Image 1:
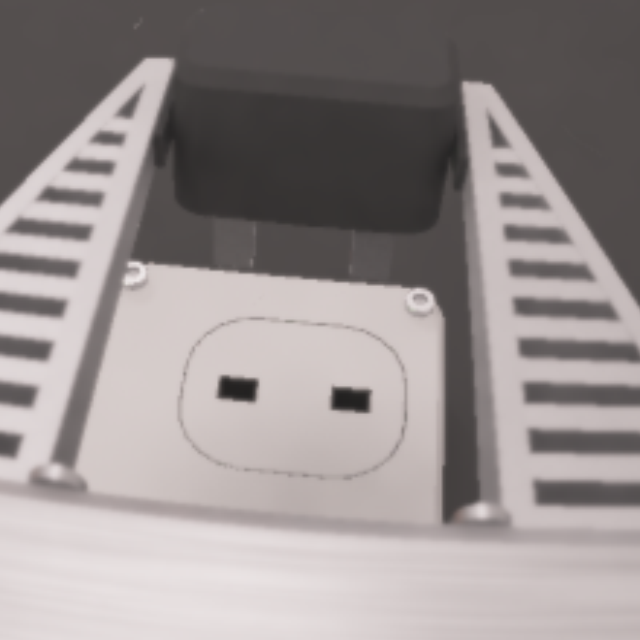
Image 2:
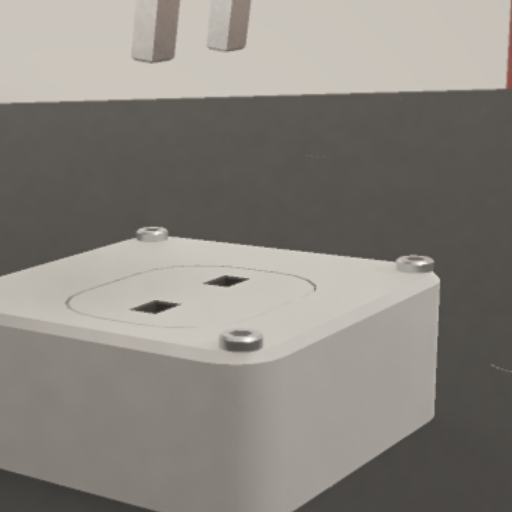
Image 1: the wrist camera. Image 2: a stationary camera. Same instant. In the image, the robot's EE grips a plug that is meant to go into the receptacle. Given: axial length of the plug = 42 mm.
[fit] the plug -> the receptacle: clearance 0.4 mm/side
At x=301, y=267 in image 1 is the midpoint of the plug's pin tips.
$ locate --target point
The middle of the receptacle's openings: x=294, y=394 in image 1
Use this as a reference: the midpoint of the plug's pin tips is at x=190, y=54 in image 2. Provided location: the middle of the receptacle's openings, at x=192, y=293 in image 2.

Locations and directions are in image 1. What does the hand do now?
Swing the plug's top 8.4° closer to the camera, pivoting on its leading end. Then slide it straight in.
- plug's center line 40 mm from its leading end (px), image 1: x=319, y=57
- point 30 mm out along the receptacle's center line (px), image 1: x=299, y=304
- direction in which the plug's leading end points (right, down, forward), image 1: [-0.06, 0.82, 0.57]
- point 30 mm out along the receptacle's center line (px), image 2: x=190, y=118
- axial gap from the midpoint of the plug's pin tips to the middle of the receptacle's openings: 40.3 mm
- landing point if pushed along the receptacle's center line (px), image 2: x=192, y=293
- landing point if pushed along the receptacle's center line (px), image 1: x=293, y=394
